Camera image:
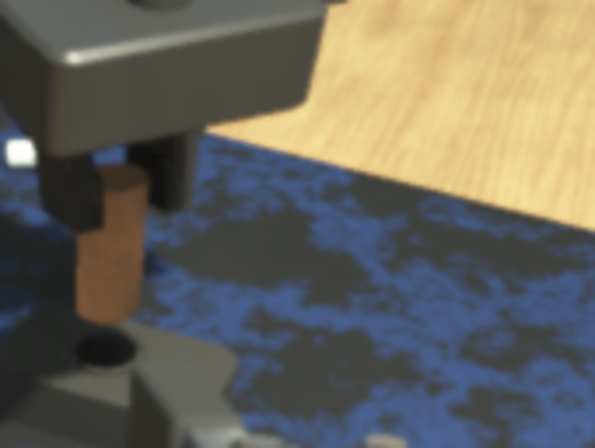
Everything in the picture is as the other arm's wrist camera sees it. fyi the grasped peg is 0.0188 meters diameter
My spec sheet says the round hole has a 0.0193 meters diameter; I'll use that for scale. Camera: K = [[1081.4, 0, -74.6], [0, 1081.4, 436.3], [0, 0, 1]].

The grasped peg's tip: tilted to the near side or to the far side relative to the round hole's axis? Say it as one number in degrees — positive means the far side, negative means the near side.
-1
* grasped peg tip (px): [107, 307]
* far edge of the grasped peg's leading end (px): [108, 291]
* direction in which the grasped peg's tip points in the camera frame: [0.06, 0.78, 0.62]
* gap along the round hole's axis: 15.6 mm
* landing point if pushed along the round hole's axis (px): [104, 349]
